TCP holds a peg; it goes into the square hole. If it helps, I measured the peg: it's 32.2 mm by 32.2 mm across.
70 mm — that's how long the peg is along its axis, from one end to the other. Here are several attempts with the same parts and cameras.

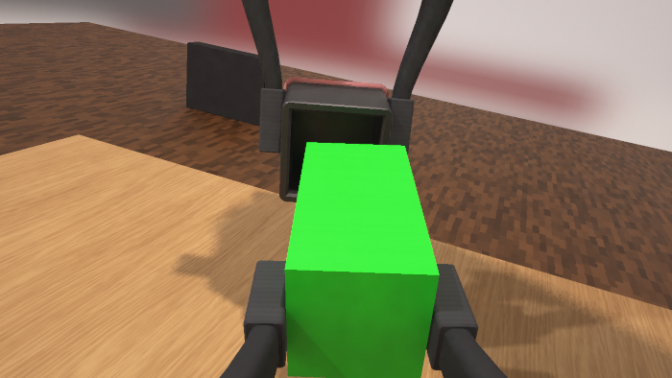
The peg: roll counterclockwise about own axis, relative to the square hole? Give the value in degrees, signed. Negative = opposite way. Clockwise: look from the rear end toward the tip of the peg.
3
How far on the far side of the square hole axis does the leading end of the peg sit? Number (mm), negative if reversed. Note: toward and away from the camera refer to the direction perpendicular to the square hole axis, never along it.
4.0
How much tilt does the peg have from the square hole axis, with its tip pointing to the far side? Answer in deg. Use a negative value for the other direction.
-1
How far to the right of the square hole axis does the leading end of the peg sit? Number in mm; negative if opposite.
6.2
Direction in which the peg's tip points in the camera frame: [0.03, -0.53, 0.85]

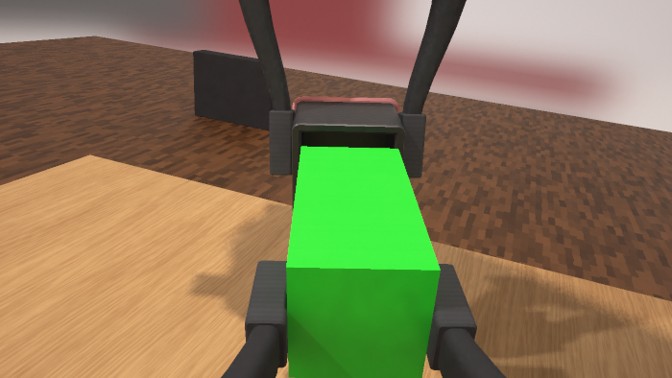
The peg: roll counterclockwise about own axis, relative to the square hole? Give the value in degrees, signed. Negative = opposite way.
0
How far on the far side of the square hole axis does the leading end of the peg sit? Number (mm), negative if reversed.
0.0
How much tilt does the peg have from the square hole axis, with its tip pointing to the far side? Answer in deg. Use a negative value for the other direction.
0
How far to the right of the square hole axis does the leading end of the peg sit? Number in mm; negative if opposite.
0.0
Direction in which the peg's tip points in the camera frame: [0.00, -0.50, 0.86]

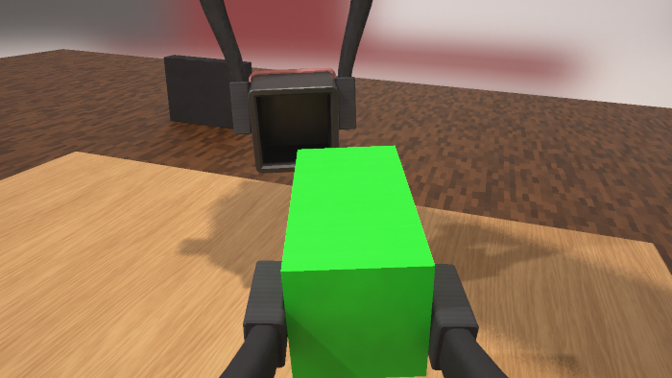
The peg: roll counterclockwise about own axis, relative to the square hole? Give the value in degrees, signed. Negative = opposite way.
1
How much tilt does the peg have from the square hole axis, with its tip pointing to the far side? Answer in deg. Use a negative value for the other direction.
1
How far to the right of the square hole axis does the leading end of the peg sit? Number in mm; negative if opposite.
17.4
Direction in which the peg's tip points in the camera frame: [0.00, -0.50, 0.86]

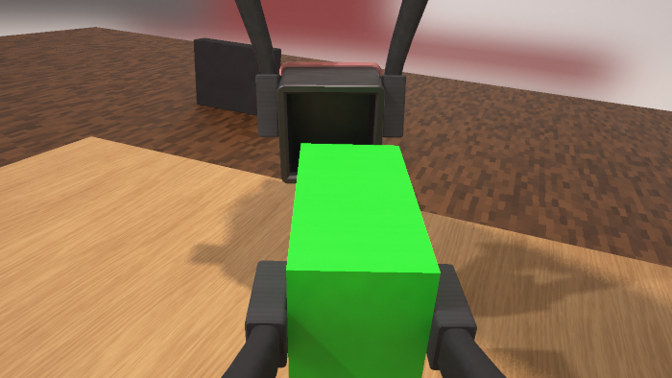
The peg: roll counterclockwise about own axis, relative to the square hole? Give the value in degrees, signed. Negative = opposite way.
-1
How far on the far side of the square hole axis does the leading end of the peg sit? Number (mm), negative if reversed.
8.2
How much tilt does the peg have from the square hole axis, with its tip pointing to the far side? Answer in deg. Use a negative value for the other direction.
0
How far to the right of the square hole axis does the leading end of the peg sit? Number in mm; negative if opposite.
5.2
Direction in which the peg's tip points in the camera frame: [0.00, -0.52, 0.85]

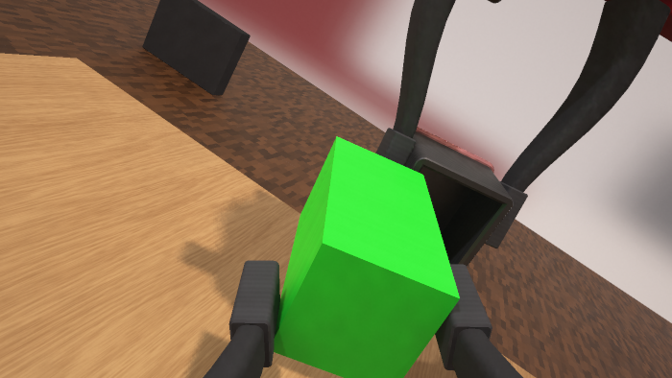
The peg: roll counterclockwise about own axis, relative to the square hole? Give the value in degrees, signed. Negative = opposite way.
2
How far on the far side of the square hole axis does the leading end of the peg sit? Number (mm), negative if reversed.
-20.5
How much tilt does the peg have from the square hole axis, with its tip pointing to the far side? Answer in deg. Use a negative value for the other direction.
3
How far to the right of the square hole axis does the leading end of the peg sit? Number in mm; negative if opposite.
-24.3
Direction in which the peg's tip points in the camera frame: [0.06, -0.48, 0.88]

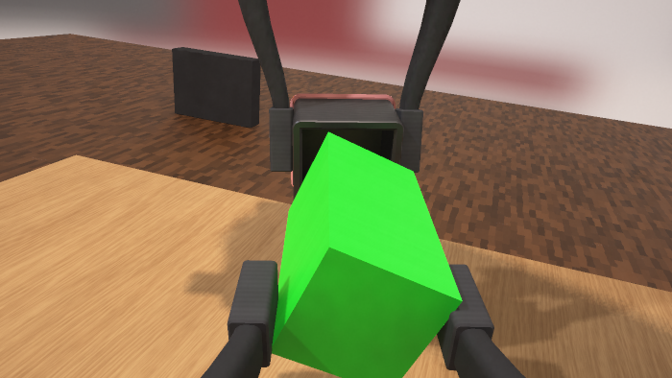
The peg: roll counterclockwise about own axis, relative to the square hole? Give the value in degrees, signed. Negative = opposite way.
-24
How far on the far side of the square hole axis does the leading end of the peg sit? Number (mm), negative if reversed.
0.1
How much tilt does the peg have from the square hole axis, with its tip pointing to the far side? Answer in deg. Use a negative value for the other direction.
1
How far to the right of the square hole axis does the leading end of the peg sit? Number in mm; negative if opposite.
0.0
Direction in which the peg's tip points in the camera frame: [0.00, -0.50, 0.86]

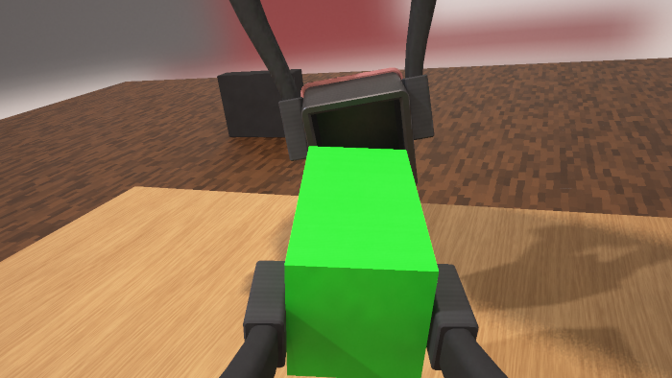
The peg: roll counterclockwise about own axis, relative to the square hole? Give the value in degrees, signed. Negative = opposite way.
-12
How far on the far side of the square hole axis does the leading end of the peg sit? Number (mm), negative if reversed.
5.6
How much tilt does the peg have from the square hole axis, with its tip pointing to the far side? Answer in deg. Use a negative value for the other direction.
1
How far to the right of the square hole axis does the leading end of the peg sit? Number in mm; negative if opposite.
-4.5
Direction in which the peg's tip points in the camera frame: [0.04, -0.50, 0.86]

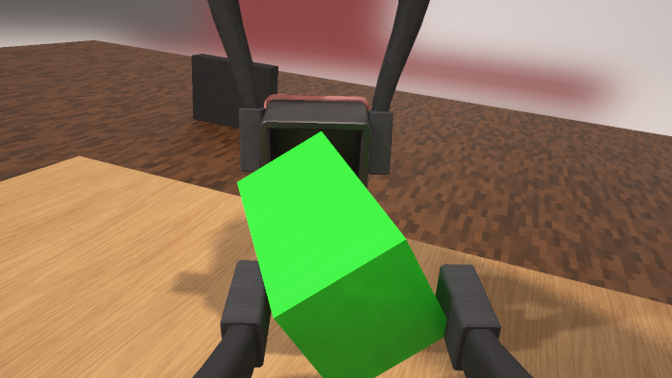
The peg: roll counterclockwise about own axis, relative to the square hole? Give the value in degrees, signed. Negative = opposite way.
29
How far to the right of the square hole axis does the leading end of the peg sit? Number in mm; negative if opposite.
-4.0
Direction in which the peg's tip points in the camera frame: [-0.26, -0.49, 0.83]
